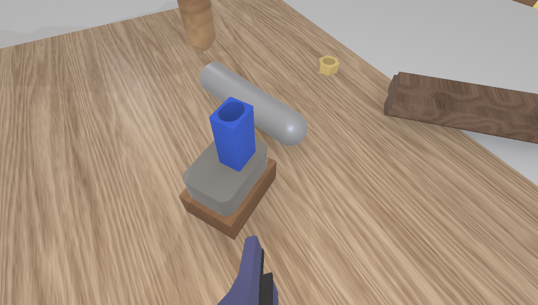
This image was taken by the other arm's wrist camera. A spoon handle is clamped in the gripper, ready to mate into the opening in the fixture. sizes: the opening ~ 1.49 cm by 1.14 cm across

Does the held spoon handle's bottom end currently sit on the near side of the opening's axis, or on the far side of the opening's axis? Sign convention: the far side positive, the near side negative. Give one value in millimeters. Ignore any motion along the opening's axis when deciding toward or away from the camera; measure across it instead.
10
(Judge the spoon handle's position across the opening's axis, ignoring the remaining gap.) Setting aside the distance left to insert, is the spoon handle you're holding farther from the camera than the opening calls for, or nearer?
Farther
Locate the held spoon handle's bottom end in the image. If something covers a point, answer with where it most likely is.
[203, 46]
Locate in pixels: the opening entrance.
[231, 111]
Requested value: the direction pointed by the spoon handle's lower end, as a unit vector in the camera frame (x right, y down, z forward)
[-0.01, 0.61, 0.79]
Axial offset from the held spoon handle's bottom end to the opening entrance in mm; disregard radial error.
30 mm
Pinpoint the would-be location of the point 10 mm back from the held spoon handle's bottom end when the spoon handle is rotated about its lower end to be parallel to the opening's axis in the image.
[198, 23]
